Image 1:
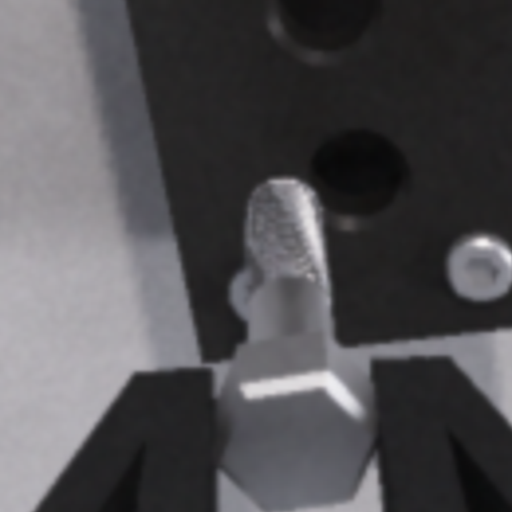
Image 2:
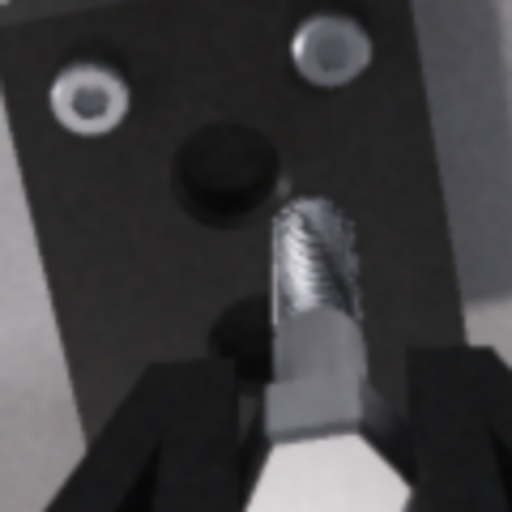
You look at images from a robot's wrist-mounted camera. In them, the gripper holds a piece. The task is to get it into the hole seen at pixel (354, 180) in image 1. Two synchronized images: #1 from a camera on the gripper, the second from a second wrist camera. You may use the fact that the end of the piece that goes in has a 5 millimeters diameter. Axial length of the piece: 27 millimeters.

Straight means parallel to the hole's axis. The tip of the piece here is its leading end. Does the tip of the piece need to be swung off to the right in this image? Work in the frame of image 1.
Yes.
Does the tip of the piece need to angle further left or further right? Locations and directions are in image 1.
Further right
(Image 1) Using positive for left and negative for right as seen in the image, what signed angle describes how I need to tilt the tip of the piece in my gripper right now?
-5°
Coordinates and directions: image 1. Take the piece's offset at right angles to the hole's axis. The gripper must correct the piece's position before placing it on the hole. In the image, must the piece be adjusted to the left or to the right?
To the right
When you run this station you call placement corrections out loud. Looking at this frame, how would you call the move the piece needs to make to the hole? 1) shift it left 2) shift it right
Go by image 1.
2
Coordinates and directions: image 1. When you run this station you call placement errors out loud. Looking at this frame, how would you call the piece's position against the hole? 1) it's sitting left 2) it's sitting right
1
